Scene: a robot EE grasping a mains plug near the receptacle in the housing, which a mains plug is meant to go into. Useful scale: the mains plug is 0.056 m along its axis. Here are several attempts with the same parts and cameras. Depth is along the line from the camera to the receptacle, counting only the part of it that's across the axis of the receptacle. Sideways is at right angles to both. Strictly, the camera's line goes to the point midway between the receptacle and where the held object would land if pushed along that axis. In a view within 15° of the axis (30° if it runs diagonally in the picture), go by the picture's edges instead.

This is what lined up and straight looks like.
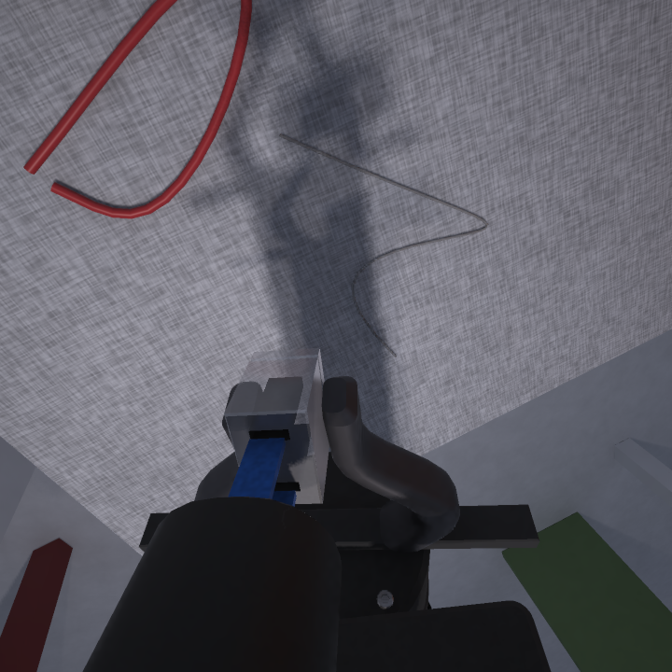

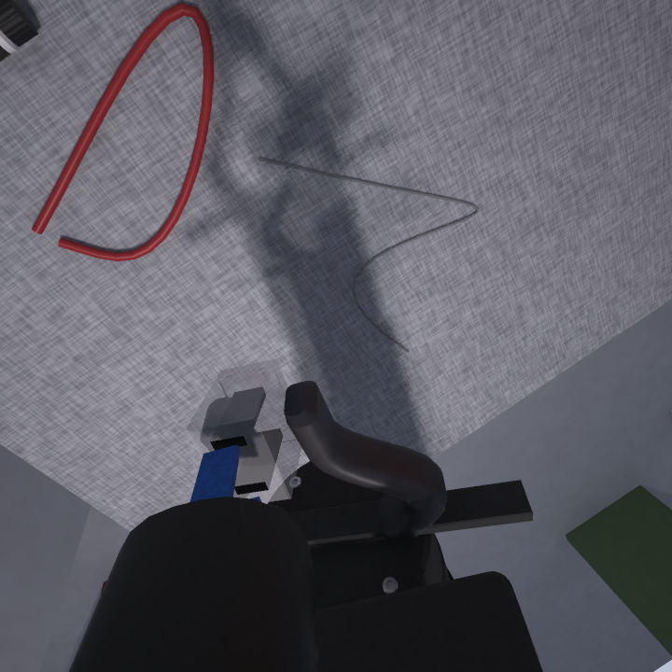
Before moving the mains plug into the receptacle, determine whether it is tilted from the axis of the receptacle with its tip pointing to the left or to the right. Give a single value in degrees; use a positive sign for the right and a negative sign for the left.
-8
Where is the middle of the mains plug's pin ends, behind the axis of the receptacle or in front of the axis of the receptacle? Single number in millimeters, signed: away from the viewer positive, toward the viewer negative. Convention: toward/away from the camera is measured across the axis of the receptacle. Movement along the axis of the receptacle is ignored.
-5.2
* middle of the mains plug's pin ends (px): (233, 477)
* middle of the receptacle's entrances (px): (240, 466)

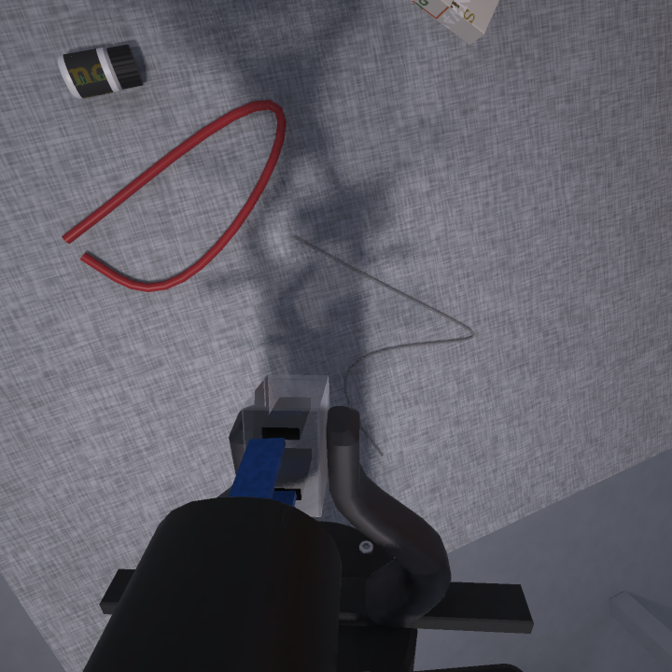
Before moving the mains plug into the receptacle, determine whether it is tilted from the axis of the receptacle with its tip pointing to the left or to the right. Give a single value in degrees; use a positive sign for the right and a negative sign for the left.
-6
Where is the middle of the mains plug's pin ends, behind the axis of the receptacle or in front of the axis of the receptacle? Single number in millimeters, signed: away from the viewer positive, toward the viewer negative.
-1.4
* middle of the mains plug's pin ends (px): (274, 467)
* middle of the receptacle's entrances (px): (281, 464)

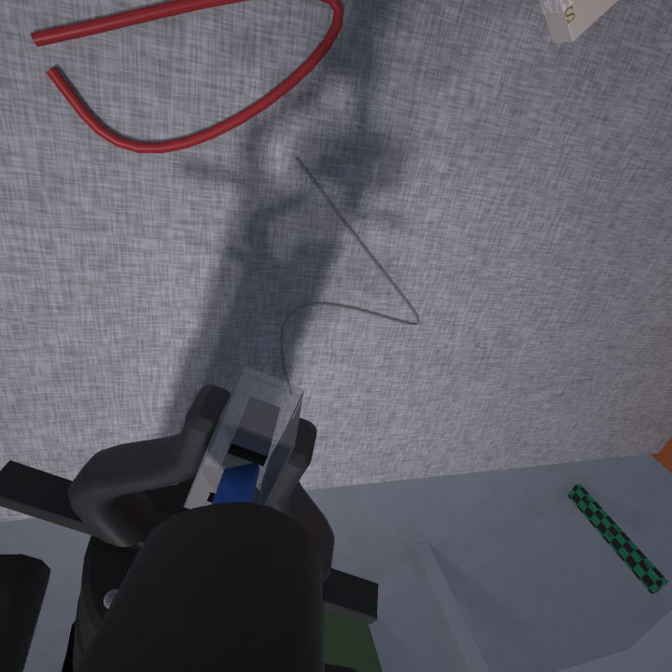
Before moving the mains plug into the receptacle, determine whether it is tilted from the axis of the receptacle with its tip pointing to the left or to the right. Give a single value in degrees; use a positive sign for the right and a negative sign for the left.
-1
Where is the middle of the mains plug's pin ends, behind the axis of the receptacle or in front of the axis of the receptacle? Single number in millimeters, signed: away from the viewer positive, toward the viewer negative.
+0.9
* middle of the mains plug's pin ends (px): (250, 495)
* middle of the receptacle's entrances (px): (236, 479)

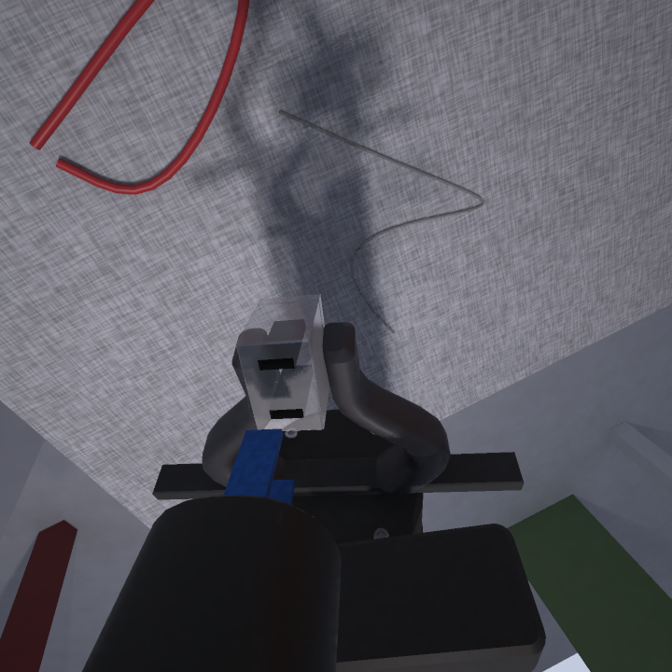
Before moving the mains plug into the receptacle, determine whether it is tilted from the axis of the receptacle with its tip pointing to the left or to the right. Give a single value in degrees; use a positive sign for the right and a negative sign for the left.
-1
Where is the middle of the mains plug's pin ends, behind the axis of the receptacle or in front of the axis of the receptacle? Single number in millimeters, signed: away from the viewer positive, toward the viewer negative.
+3.3
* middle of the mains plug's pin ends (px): (272, 457)
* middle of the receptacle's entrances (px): (281, 390)

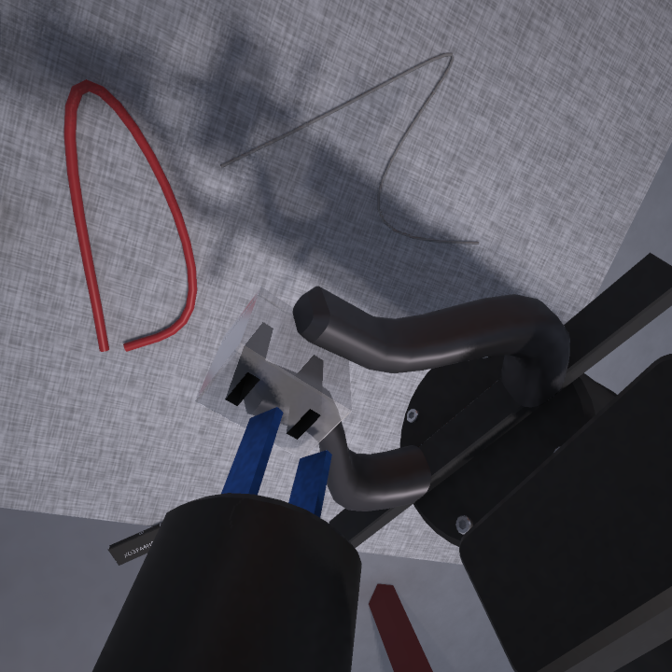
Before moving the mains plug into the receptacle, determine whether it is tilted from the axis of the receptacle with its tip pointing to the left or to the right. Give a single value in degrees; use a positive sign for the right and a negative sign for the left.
+7
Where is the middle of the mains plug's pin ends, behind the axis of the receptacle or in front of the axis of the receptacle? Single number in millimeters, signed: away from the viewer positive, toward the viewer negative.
+2.2
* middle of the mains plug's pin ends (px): (292, 434)
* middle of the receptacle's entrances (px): (273, 407)
